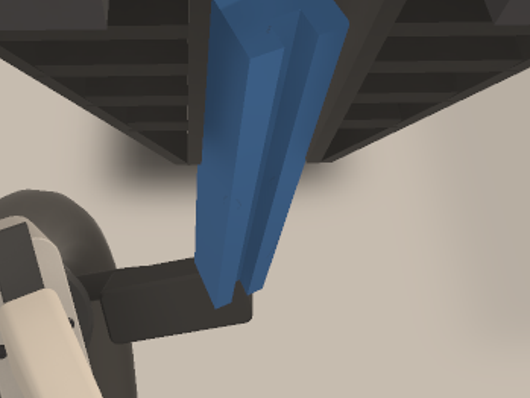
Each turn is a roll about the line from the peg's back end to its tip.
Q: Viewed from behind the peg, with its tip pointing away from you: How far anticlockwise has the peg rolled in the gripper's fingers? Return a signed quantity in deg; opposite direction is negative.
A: 22
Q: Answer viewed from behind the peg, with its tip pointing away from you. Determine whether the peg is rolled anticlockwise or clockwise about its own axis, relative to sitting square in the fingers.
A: anticlockwise
